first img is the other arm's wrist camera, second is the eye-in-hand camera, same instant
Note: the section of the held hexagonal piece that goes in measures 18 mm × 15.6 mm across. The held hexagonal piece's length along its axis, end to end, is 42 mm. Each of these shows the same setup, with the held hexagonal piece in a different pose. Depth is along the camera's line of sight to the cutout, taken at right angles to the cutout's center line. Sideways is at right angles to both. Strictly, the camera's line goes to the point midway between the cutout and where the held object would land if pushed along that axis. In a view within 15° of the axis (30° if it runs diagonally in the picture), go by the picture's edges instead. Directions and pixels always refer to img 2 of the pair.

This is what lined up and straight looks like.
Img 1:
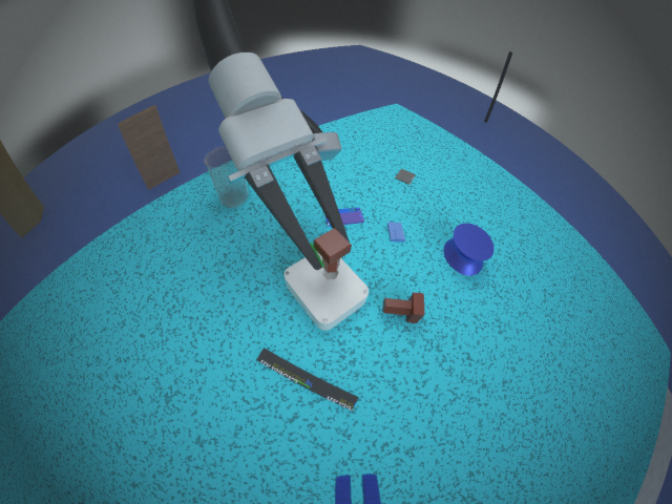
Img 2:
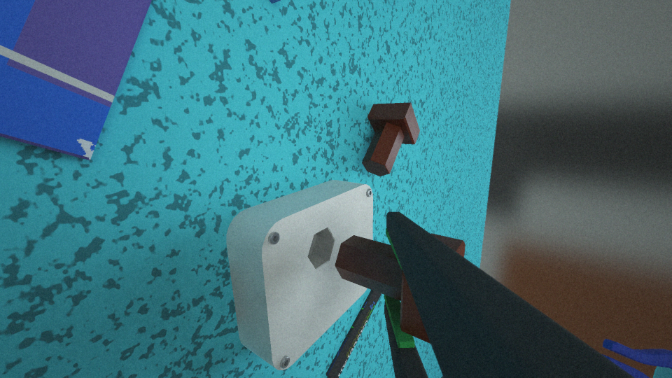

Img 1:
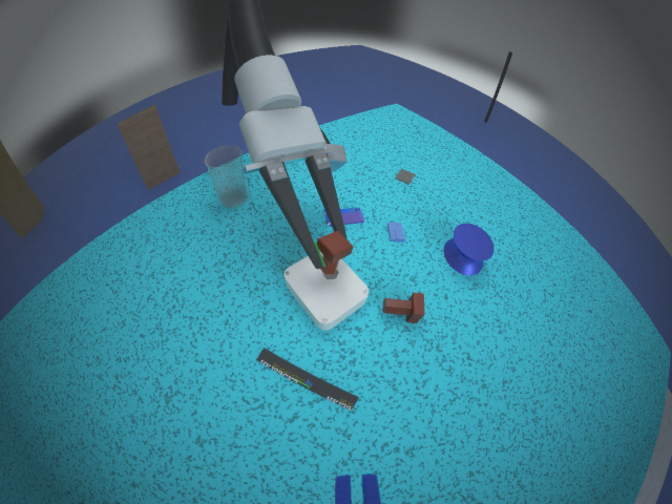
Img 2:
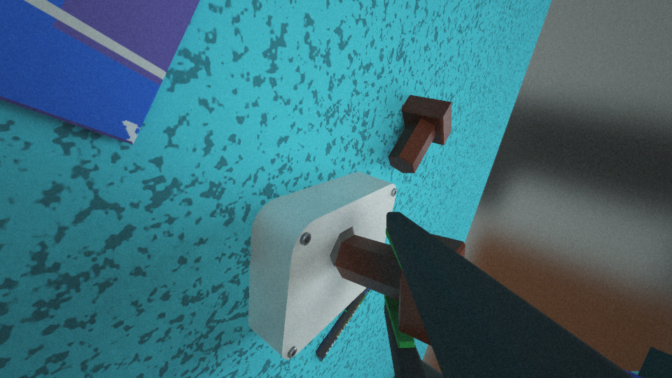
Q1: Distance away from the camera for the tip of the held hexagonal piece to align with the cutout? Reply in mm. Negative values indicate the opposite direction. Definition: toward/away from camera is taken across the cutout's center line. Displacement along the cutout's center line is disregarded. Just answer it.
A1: 1.6
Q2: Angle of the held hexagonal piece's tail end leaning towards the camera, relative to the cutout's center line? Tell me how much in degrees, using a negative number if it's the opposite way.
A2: 8.0
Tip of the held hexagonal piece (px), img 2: (347, 255)

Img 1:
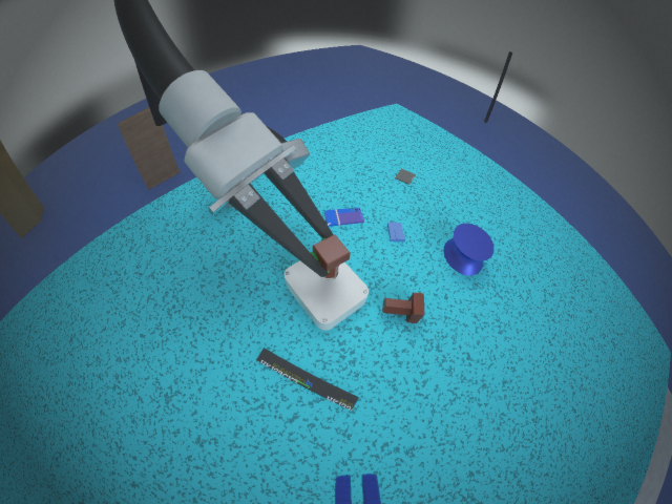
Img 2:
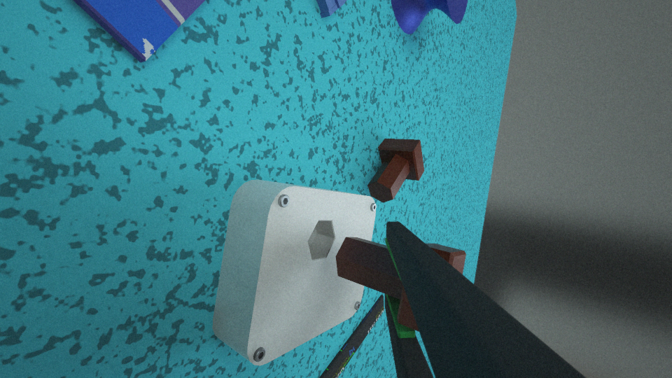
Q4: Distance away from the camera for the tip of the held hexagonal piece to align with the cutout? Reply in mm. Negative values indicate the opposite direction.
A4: -4.3
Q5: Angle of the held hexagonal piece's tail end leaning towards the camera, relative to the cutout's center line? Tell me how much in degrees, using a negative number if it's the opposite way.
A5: -1.2
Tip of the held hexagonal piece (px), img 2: (346, 255)

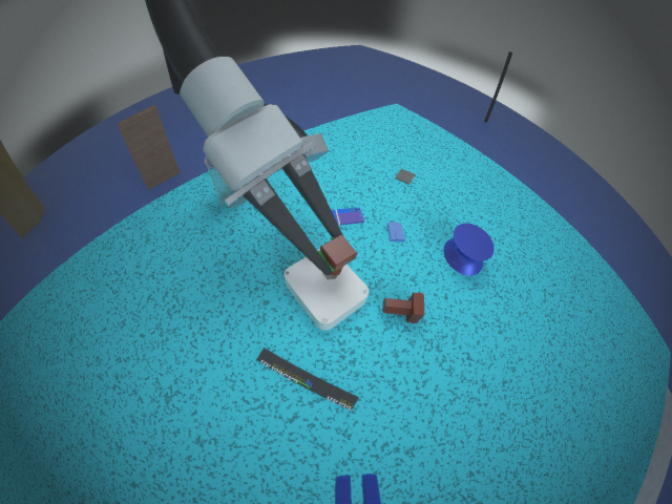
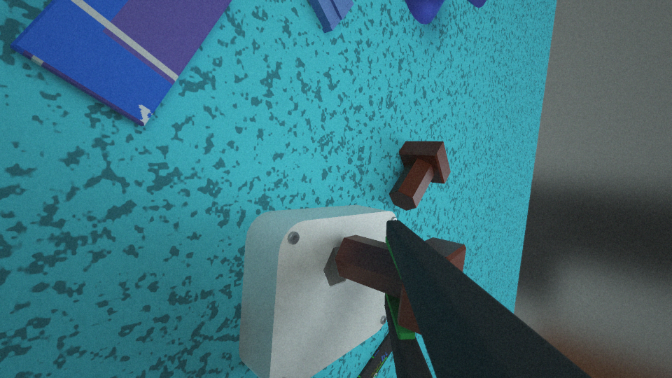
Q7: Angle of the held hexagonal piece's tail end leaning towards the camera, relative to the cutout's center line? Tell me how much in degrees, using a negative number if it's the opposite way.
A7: -6.3
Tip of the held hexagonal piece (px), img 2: (347, 254)

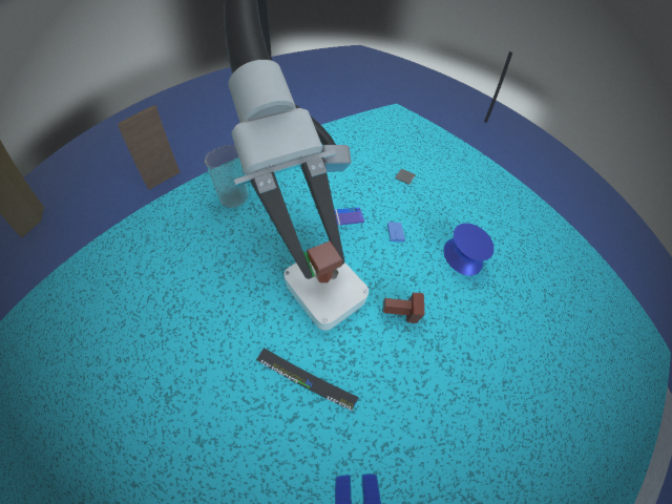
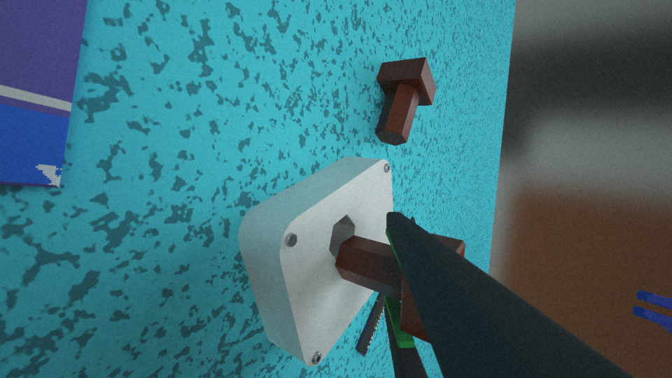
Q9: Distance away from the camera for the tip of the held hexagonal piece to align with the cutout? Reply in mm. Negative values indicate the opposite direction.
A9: -6.0
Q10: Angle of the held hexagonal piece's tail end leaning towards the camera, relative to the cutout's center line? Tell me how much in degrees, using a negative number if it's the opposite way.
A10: 0.0
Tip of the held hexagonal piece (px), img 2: (347, 256)
